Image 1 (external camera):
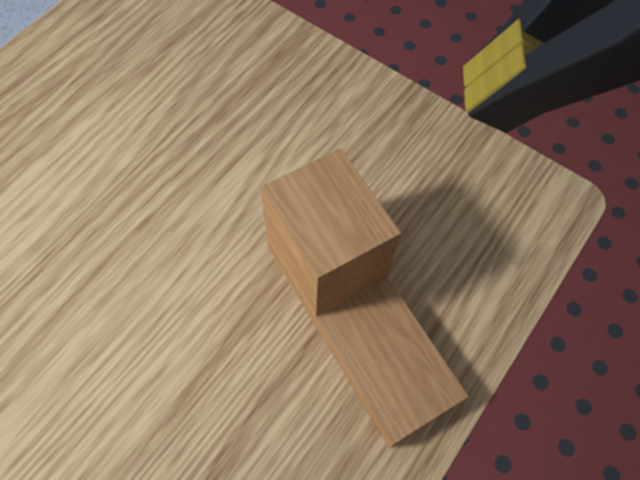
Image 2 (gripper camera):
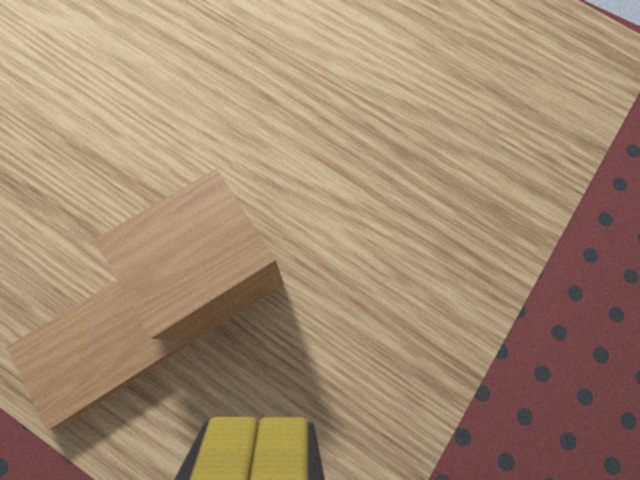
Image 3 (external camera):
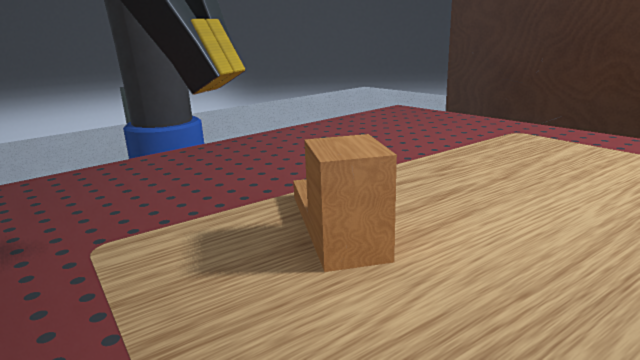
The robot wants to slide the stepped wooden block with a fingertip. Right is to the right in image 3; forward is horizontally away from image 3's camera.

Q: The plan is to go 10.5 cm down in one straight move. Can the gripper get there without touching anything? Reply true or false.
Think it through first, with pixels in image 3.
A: Path of the gripper's tip: (219, 82) to (240, 268)
Height above the table: 9.7 cm to -0.8 cm
After 9.3 cm, a finger hits the table at (223, 256).
Answer: false
